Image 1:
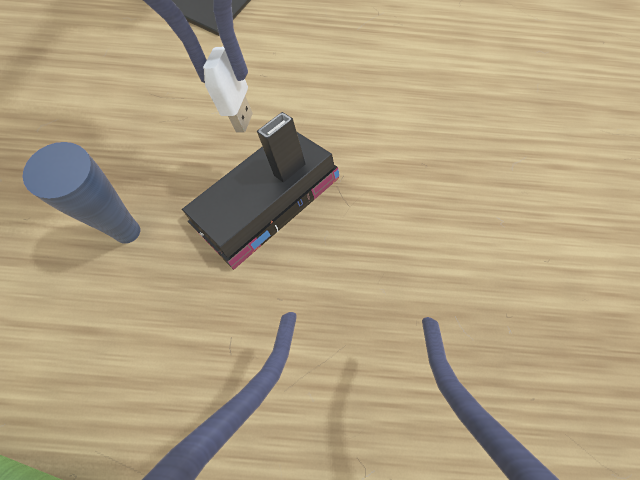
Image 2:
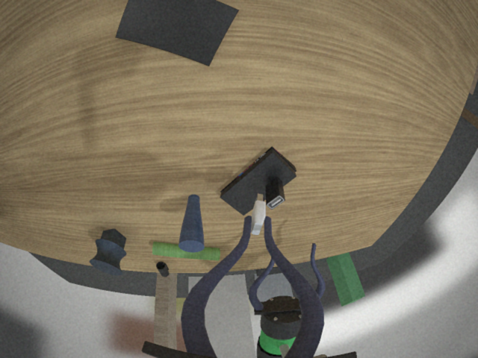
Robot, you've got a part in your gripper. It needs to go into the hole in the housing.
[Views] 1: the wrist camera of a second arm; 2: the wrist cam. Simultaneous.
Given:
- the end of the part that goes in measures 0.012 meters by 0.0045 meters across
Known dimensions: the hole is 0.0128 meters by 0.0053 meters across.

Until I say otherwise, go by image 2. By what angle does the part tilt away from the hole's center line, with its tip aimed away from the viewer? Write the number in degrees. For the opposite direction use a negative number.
-2

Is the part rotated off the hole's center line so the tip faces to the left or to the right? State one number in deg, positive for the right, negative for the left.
1

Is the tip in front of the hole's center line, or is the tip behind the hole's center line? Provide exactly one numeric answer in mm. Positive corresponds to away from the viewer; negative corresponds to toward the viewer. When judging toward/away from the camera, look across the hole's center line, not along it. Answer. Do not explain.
-4.2

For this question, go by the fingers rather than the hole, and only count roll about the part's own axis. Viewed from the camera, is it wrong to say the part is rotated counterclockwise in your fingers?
Yes

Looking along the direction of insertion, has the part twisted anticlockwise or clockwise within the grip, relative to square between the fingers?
clockwise

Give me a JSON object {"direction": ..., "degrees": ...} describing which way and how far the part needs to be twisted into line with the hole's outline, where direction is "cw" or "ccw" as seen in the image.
{"direction": "cw", "degrees": 34}

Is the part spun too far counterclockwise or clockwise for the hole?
Counterclockwise
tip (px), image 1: (244, 123)
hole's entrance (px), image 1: (274, 124)
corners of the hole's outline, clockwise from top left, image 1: (260, 130), (281, 114), (289, 119), (267, 135)
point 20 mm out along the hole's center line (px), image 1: (261, 85)
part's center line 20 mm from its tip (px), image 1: (227, 85)
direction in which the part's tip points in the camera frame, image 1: [0.18, 0.50, 0.84]
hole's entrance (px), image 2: (275, 202)
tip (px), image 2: (258, 199)
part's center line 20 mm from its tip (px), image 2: (257, 216)
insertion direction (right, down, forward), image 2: [0.10, -0.53, 0.85]
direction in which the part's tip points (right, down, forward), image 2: [0.12, -0.55, 0.83]
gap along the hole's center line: 0.4 mm
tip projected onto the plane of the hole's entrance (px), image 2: (258, 199)
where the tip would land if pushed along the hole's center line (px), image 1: (244, 123)
